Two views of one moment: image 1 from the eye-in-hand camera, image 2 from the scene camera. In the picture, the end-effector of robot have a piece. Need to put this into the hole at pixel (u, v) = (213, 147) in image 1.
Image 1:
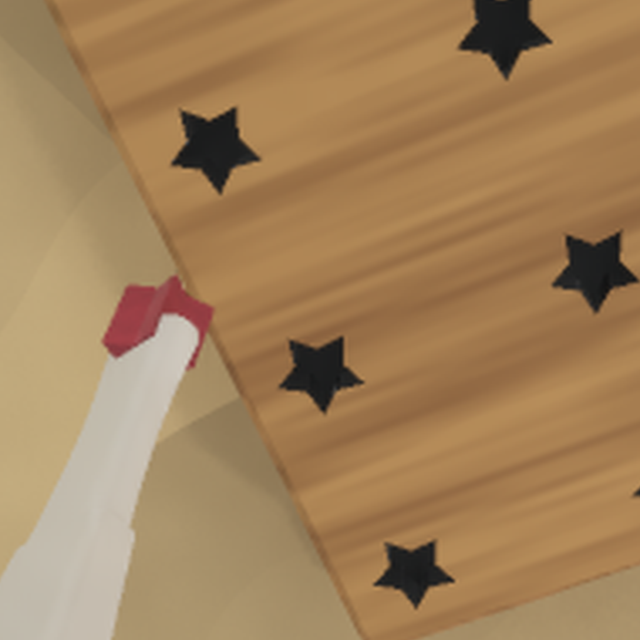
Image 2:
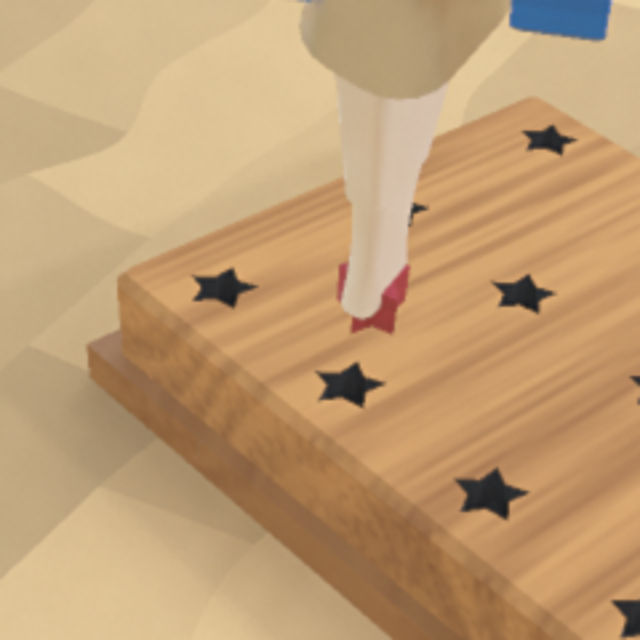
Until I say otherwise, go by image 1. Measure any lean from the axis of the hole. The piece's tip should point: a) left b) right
a
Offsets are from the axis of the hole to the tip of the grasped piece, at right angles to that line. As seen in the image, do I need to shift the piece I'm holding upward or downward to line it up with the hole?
upward
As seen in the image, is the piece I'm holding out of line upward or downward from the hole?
downward
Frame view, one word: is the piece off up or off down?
down
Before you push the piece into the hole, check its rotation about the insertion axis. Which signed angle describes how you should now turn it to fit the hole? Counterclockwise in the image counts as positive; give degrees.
-15°
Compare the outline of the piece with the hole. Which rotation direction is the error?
Counterclockwise
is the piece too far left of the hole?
yes
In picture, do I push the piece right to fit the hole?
Yes
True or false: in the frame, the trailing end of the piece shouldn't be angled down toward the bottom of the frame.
True
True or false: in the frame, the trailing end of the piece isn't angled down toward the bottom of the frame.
False
